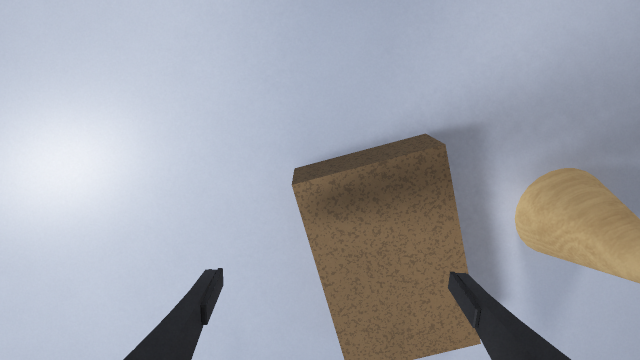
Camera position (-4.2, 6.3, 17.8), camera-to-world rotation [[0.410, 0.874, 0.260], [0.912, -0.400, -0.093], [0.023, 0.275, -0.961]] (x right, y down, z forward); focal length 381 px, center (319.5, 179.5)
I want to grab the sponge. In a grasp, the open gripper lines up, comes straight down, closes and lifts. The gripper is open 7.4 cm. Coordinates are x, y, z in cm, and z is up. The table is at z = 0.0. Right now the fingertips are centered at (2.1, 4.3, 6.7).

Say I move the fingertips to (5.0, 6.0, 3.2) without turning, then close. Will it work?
No
